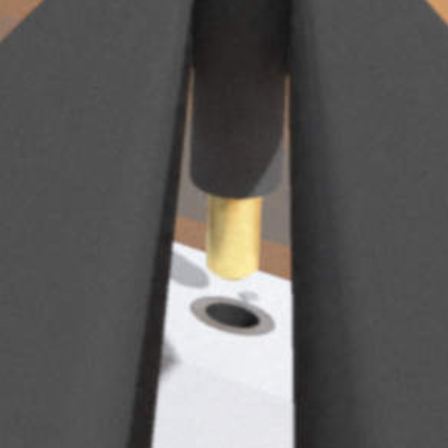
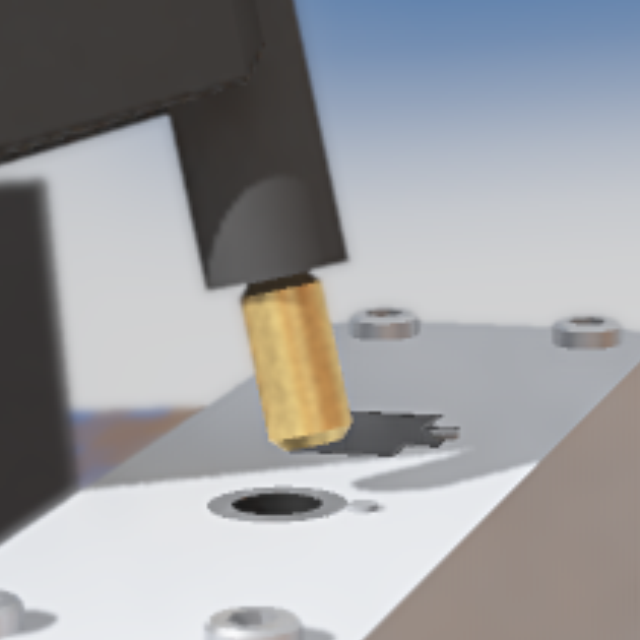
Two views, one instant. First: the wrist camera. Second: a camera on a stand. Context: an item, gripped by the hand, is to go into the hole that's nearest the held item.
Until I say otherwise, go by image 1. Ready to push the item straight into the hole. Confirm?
No. Tilt the item's rear end 8.6° right and 11.5° away from the camera, pivoting on its tip. Shift the item 1.1 mm right and 2.3 mm towards the camera. Then slide it straight in.
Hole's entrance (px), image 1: [232, 315]
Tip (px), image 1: [231, 270]
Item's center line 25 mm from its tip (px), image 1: [240, 49]
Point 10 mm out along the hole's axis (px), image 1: [252, 223]
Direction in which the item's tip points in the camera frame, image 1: [-0.03, 0.95, 0.30]
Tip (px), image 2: [313, 444]
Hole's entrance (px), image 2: [277, 504]
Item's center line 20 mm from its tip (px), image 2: [248, 138]
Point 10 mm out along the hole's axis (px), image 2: [273, 352]
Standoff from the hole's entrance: 3.7 mm
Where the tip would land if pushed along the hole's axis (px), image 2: [314, 500]
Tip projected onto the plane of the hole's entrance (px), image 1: [224, 304]
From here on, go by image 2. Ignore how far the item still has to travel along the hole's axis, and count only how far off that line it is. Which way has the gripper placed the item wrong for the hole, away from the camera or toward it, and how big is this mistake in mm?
Away from the camera, 0.9 mm.
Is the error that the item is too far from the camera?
Yes
